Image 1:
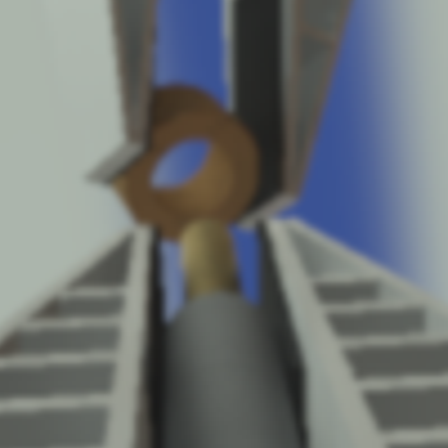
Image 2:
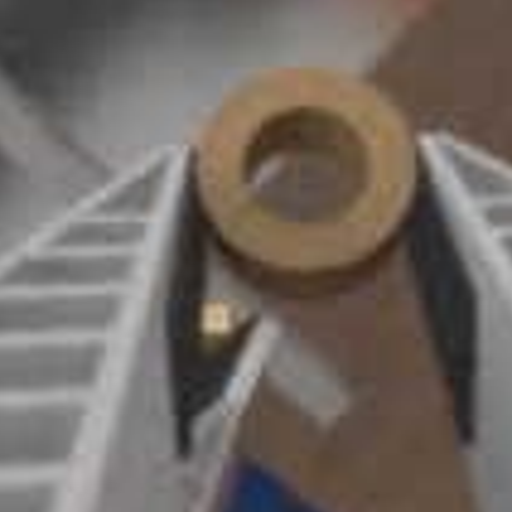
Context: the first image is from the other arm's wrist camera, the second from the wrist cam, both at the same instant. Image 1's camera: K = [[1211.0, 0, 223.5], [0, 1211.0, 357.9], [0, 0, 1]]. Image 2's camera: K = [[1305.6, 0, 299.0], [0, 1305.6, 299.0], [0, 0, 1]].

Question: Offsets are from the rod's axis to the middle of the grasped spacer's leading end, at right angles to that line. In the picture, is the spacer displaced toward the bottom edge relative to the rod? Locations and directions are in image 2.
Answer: No
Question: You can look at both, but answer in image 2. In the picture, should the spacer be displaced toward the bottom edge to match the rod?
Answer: Yes
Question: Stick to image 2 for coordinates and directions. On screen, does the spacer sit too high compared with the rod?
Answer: Yes
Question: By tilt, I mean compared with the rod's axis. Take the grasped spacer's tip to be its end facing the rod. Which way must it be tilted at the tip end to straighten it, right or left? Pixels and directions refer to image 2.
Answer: left
